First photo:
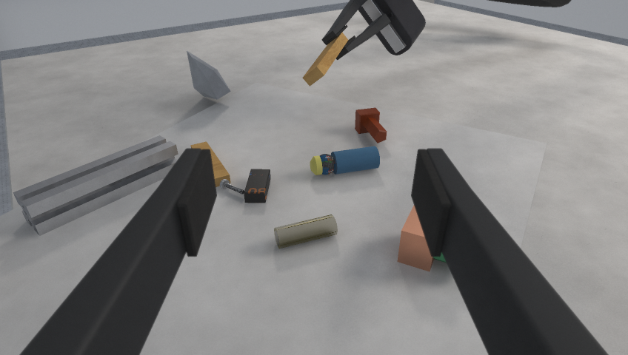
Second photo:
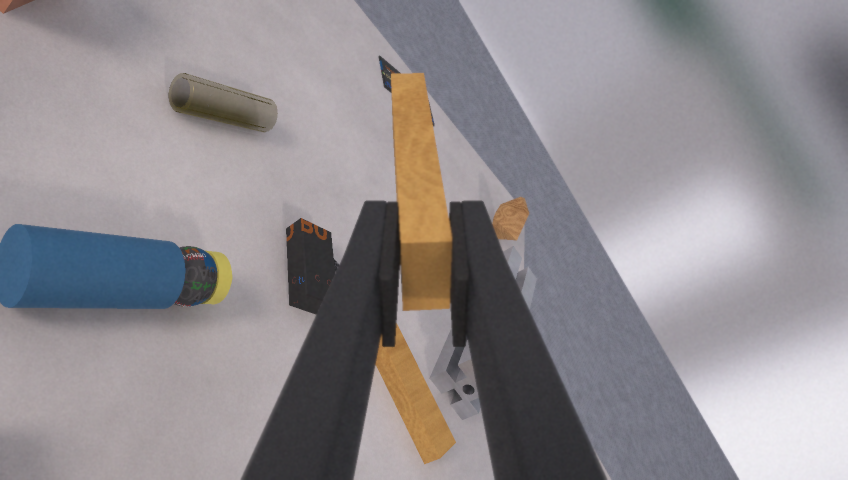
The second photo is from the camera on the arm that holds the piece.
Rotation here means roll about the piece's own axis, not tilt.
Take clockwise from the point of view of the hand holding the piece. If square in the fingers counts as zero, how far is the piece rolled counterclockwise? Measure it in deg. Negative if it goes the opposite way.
0
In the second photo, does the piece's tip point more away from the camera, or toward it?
Away
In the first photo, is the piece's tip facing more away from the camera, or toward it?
Toward
